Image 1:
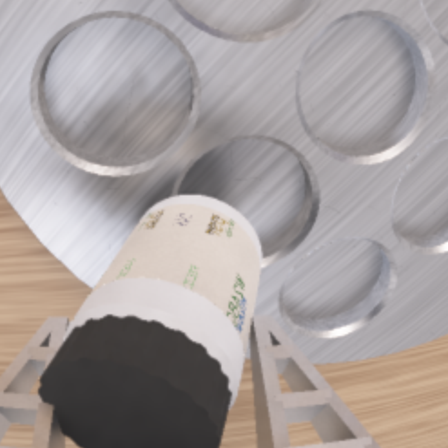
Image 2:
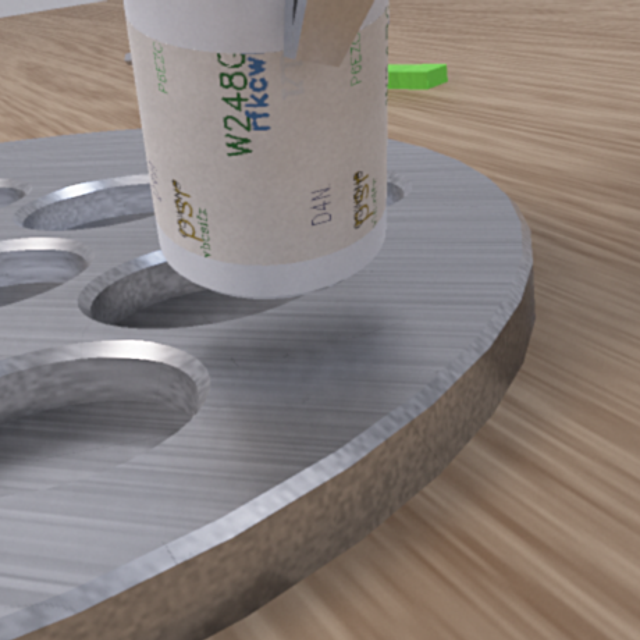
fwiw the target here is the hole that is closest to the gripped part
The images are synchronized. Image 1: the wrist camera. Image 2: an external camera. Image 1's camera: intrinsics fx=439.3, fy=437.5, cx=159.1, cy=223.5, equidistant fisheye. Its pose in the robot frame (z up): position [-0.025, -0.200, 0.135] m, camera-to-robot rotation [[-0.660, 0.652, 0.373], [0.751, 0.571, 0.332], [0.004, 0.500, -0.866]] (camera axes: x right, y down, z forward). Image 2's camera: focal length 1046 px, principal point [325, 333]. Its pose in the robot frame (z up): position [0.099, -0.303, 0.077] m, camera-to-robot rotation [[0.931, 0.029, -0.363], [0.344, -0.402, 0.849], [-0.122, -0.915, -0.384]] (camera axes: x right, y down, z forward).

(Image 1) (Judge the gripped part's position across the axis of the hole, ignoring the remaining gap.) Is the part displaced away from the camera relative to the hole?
Yes

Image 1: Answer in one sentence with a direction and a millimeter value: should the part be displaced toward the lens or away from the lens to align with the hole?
It should be displaced 5 mm toward the lens.

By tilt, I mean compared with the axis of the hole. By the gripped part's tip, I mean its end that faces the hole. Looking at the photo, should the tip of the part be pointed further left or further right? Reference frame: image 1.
It should be pointed further left.

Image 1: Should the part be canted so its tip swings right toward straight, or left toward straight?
Left

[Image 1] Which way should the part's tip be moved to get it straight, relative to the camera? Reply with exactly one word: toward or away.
toward

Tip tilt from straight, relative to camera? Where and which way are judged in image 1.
5° away from the camera.
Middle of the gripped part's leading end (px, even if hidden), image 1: [197, 250]
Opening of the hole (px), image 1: [247, 208]
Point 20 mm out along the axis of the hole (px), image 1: [259, 241]
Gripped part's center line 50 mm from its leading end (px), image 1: [149, 368]
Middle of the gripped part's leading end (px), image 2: [273, 239]
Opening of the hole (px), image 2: [206, 277]
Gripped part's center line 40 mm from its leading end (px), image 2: [258, 20]
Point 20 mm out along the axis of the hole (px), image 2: [188, 176]
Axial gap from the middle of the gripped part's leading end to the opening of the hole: 10 mm
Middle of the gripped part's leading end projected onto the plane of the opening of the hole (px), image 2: [281, 289]
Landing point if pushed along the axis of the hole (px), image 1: [195, 234]
